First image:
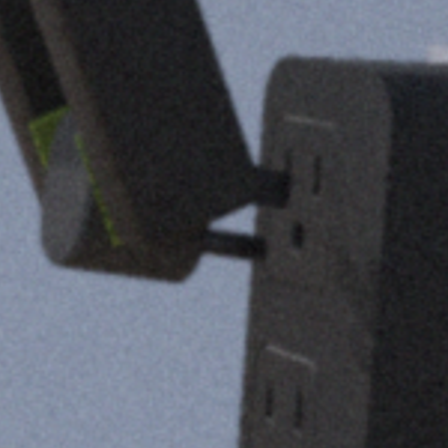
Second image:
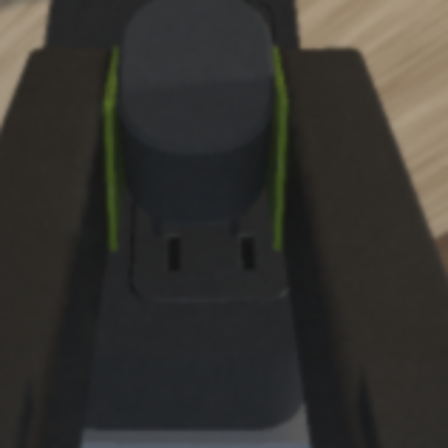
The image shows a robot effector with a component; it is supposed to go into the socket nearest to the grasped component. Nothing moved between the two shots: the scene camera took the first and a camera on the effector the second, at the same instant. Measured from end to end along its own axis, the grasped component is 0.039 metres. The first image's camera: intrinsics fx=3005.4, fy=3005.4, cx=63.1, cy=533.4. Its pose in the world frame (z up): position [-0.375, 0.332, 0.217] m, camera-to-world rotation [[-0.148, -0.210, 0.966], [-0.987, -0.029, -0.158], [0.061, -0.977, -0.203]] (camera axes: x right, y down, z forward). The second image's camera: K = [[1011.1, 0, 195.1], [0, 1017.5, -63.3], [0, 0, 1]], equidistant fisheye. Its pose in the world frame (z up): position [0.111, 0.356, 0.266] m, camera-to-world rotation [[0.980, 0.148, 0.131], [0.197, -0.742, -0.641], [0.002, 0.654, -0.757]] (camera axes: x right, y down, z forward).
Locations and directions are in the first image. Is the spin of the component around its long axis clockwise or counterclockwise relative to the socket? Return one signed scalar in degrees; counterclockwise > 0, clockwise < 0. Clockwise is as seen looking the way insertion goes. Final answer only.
0
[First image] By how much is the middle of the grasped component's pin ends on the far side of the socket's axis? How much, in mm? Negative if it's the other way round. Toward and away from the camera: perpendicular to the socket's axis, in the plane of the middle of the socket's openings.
-2
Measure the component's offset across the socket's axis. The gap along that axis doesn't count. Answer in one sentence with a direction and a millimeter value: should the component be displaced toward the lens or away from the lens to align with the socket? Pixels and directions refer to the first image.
It should be displaced 2 mm away from the lens.
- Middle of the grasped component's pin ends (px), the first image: [269, 216]
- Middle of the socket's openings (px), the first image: [299, 202]
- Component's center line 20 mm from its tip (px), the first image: [165, 200]
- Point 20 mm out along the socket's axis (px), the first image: [194, 199]
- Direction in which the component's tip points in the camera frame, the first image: [0.92, 0.10, 0.37]
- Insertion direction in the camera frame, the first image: [0.94, -0.01, 0.35]
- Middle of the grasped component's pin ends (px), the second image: [195, 195]
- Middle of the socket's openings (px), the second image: [210, 227]
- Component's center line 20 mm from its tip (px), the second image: [195, 134]
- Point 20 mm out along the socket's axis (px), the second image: [211, 159]
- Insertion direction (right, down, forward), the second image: [0.00, 0.76, 0.65]
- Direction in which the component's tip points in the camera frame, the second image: [0.00, 0.68, 0.74]
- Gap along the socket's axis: 7 mm
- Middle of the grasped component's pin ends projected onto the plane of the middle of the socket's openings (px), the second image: [195, 216]
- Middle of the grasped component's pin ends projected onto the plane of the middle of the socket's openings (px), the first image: [304, 217]
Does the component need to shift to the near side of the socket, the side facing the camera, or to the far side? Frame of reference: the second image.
near
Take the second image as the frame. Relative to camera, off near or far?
Far
